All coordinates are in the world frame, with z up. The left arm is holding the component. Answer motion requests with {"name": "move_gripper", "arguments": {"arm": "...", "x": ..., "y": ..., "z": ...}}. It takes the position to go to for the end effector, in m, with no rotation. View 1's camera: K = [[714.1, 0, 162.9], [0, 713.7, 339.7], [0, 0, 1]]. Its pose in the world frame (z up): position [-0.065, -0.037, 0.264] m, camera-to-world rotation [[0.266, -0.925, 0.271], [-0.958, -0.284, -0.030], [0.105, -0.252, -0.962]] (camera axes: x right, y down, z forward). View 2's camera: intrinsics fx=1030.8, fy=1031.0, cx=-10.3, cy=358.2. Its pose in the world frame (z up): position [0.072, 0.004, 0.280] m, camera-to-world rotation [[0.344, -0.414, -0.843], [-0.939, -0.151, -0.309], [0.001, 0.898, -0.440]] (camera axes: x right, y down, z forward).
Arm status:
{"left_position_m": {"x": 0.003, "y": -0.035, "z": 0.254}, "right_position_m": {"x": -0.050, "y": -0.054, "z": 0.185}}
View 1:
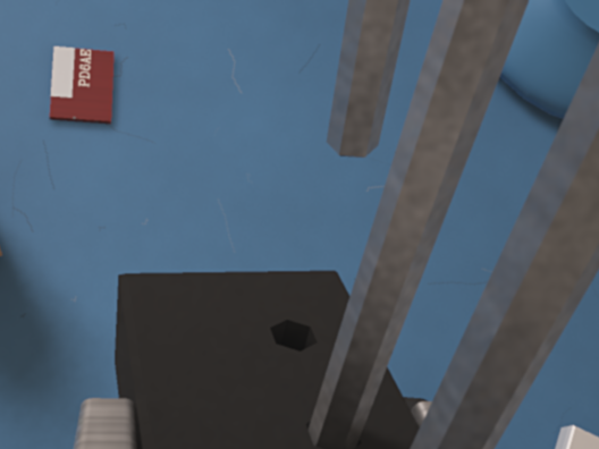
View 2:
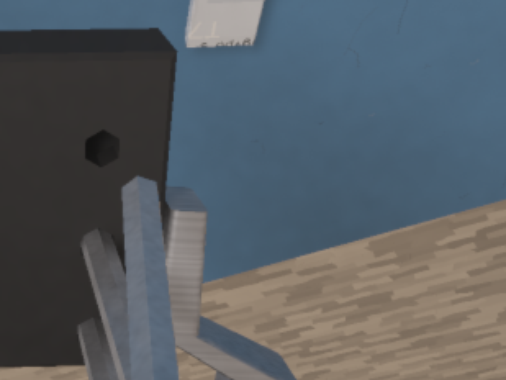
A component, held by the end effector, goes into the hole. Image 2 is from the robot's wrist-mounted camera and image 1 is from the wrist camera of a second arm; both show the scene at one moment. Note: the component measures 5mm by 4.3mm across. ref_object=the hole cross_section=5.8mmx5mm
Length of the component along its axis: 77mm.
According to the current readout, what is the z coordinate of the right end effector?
0.185
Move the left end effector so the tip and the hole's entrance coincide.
{"name": "move_gripper", "arguments": {"arm": "left", "x": -0.011, "y": -0.038, "z": 0.236}}
